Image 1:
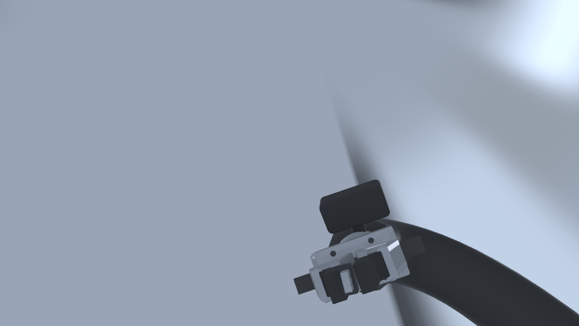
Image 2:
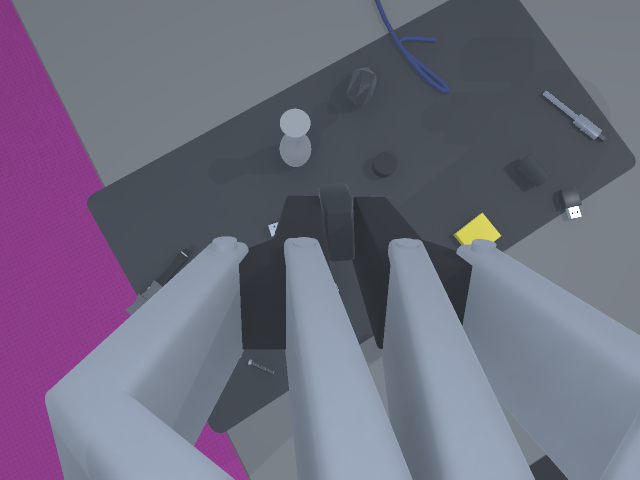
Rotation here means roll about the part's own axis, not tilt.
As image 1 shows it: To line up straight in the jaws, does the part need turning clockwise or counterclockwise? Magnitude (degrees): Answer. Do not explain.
6° counterclockwise
